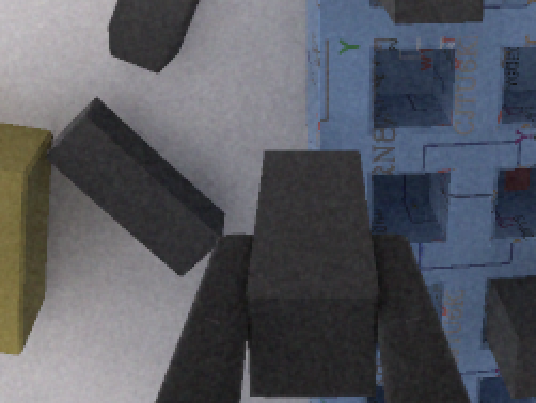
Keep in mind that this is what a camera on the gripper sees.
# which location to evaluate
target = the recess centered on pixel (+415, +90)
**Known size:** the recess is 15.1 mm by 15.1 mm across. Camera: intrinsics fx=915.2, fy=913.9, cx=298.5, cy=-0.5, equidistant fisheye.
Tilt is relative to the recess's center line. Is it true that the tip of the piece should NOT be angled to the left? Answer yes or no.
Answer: no

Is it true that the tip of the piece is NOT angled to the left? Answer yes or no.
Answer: yes

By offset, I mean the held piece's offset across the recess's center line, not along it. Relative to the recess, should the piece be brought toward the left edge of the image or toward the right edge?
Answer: It should be brought toward the right edge.

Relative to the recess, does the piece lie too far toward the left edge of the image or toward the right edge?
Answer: It lies too far toward the left edge.

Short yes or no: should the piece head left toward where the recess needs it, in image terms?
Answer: No
